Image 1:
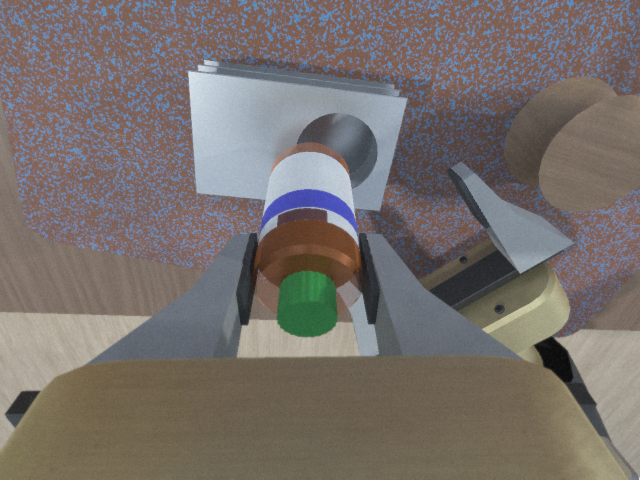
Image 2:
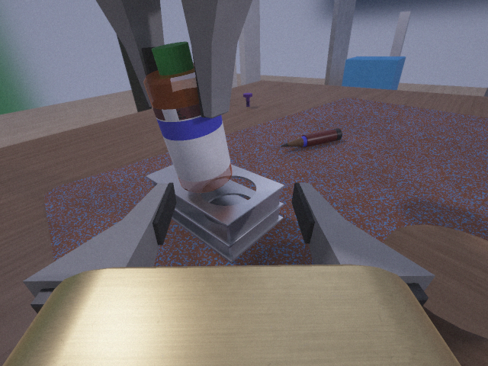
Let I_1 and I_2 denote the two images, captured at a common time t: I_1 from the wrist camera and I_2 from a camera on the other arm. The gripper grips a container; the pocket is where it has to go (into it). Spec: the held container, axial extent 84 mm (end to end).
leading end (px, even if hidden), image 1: (310, 176)
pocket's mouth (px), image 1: (336, 155)
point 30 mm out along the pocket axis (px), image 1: (341, 180)
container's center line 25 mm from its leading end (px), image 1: (309, 207)
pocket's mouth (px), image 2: (228, 189)
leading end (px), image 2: (206, 178)
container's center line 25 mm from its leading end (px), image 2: (198, 147)
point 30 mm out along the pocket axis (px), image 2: (224, 151)
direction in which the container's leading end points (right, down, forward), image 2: [0.14, 0.79, 0.60]
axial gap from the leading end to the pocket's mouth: 9.1 mm
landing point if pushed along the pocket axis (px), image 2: (208, 188)
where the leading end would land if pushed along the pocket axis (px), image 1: (310, 169)

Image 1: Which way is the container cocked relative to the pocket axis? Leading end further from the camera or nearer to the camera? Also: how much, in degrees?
7° nearer

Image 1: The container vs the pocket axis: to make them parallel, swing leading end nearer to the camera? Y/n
no

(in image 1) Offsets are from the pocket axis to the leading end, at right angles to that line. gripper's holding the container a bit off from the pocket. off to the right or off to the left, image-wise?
to the left

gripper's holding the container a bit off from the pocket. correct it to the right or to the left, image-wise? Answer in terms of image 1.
to the right

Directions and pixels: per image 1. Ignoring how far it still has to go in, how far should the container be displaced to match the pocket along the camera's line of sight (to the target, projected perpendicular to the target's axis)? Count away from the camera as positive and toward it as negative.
-6.1 mm
